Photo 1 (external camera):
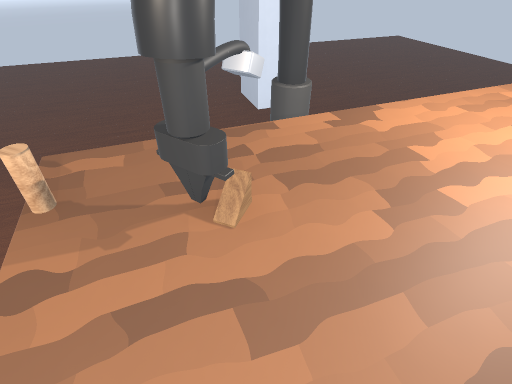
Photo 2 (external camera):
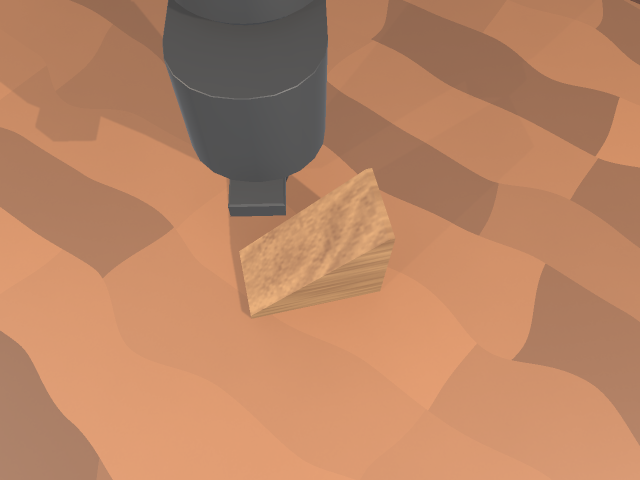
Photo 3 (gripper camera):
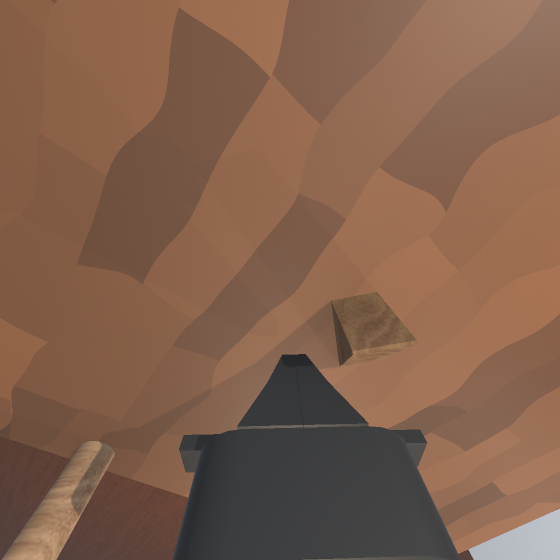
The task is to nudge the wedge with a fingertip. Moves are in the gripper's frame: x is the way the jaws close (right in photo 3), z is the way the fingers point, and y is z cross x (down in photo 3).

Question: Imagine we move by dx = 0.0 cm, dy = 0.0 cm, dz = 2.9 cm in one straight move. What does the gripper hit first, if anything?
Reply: The table
